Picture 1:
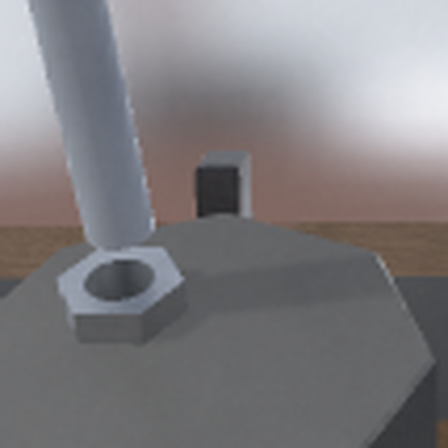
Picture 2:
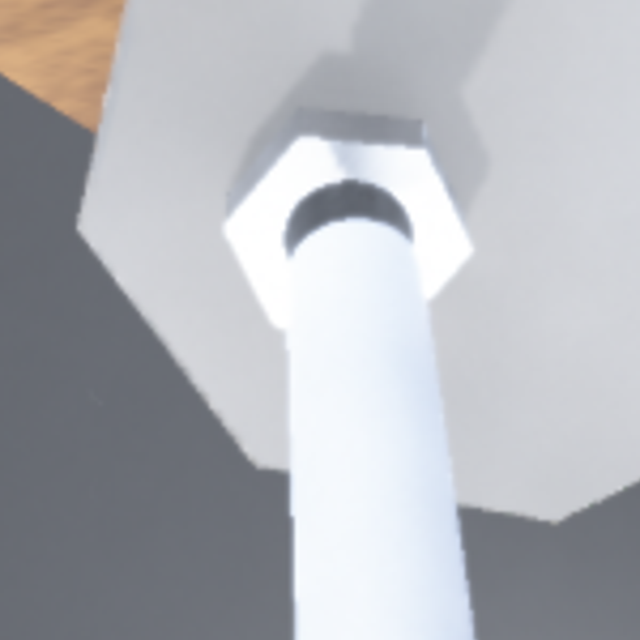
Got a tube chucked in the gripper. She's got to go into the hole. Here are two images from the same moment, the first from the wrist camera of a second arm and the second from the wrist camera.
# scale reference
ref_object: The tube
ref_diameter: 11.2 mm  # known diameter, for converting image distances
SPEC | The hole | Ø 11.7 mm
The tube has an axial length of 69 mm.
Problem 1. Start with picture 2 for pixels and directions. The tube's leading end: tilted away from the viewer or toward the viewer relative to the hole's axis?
Toward

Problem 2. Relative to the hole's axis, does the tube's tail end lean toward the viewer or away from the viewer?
Away

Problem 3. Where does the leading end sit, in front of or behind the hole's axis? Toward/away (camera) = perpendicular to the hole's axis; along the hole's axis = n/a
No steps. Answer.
In front

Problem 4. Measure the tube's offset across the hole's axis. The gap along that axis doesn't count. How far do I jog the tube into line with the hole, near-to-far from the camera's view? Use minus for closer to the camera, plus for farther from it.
+1.6 mm
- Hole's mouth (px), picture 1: (119, 279)
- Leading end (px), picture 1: (120, 229)
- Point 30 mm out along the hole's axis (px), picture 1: (88, 118)
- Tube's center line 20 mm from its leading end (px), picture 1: (95, 122)
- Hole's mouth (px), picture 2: (348, 239)
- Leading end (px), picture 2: (355, 277)
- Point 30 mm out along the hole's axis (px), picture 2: (359, 444)
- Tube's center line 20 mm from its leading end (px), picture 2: (367, 428)
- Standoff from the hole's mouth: 9.2 mm
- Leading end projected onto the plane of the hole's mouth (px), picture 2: (352, 223)
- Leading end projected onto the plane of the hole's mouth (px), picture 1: (128, 277)
